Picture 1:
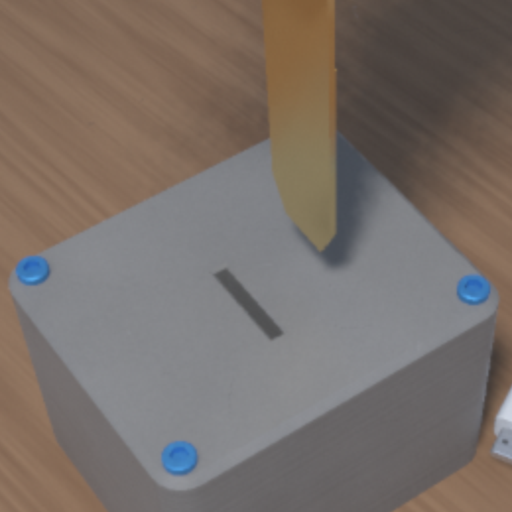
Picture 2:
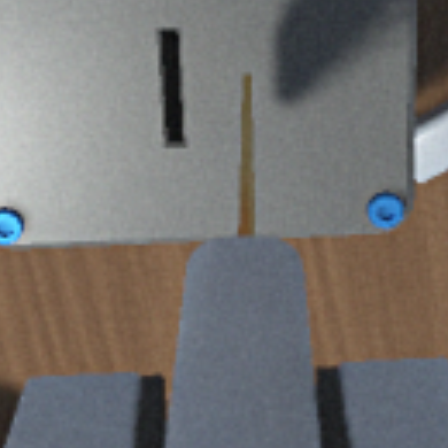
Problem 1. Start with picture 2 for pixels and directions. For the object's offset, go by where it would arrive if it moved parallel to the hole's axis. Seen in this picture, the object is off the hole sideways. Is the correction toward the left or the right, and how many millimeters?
Toward the left, 12.5 mm
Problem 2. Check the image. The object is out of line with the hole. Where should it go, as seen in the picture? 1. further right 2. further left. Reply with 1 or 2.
2
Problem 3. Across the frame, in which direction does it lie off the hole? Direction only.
right
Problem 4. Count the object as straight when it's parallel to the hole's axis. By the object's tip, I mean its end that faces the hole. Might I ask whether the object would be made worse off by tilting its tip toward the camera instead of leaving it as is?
Yes
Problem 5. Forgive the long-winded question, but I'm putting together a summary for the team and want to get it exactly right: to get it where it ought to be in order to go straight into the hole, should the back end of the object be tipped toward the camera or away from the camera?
Toward
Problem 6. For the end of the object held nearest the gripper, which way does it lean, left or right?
left
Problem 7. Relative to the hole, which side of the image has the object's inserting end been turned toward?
Right
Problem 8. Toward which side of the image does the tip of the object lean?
Right
